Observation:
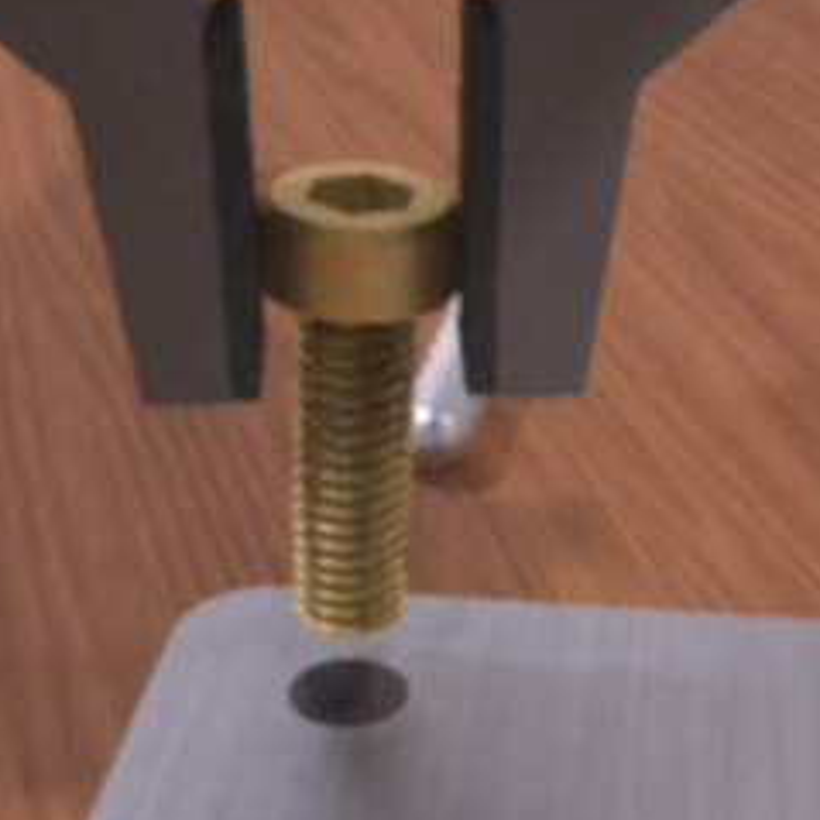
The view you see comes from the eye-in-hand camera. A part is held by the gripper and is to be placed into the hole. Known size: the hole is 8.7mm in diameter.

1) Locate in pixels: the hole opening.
(348, 691)

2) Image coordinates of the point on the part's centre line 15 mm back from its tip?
(354, 414)

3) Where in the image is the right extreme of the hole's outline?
(409, 689)

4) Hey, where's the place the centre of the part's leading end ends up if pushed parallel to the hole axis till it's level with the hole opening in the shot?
(350, 664)

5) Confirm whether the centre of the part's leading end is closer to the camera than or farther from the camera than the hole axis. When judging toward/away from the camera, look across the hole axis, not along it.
farther

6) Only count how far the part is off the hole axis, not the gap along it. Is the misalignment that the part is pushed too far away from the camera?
Yes

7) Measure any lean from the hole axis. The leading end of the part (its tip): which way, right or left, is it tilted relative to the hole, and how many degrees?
Left, 3°

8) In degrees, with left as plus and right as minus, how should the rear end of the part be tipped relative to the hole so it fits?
+3°
